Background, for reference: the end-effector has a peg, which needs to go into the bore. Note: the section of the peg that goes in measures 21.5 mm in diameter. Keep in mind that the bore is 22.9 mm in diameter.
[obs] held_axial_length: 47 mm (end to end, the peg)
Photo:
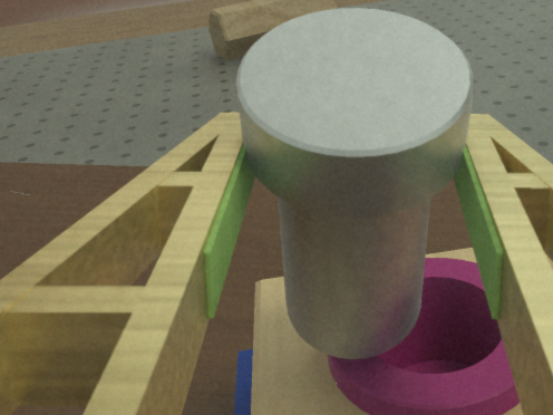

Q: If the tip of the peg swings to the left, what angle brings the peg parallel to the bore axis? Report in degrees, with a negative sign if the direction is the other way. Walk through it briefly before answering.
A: Tip at [353, 302]
30 mm back along its center line: [354, 168]
If it were straight, that would be at [334, 131]
The difference has a component of 19.2 px to the right
At about 6.98 px/mm, that's 19.2 / 6.98 = 2.8 mm
Its tail end leans asin(2.8 / 30) = 5° that way, so its tip points to the left
Answer: -5
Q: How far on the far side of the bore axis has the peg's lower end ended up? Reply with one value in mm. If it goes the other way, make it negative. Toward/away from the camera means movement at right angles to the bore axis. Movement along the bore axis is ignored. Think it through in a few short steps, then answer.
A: Tip at [353, 302], bore at [432, 320]
Gap along the axis ≈ 4.8 mm
Pushed straight in, it lands at [356, 328]
Its miss has a component of 0.2 px nearer to the camera
Scale that way ≈ 4.23 px/mm
Offset = 0.2 / 4.23 = 0.0 mm
Answer: 0.0
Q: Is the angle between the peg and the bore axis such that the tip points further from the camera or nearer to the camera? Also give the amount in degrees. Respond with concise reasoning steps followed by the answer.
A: If it were straight, the peg would be seen about 53° from end-on
It's seen about 35° from end-on
Its tail end leans 53 - 35 = 18° nearer to the camera, so its tip points further from the camera
Answer: 18° further
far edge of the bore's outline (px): [425, 277]
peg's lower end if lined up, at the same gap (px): [430, 295]
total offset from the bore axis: 12.5 mm
